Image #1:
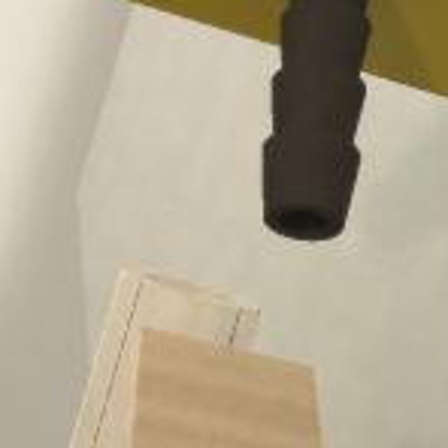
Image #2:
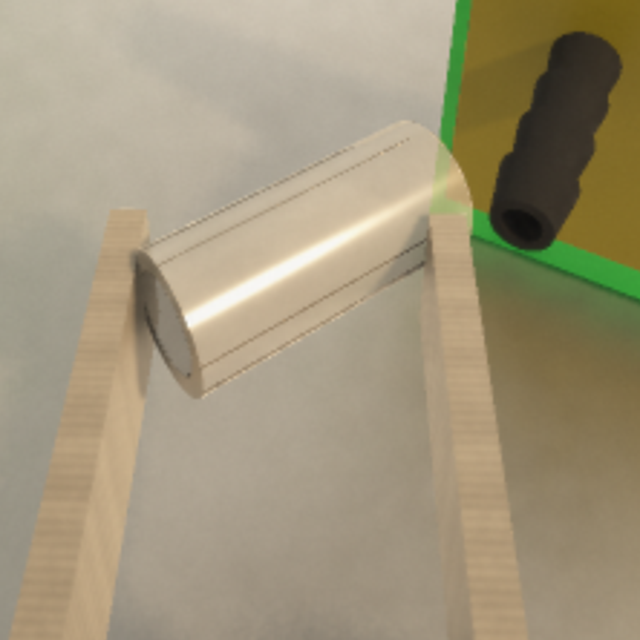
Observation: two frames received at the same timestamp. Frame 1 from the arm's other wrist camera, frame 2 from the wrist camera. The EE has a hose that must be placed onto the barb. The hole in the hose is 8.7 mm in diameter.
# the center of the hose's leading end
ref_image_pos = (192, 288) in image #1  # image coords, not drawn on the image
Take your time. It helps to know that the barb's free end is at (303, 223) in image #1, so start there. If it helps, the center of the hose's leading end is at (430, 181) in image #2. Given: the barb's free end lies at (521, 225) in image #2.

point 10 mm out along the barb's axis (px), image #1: (290, 341)
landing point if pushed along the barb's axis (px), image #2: (446, 150)
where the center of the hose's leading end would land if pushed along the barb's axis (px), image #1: (200, 241)

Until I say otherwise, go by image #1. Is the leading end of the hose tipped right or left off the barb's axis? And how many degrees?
right, 8°

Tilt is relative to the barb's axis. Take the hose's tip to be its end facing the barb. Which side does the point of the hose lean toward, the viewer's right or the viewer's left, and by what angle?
The viewer's right, 8°

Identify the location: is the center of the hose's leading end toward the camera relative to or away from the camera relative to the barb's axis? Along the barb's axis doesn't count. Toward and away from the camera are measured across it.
away

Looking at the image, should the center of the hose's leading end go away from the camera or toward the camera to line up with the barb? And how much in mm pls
toward, 6.3 mm

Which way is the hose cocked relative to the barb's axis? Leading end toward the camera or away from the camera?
toward

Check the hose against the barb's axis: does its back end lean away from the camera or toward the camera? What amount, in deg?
away, 29°
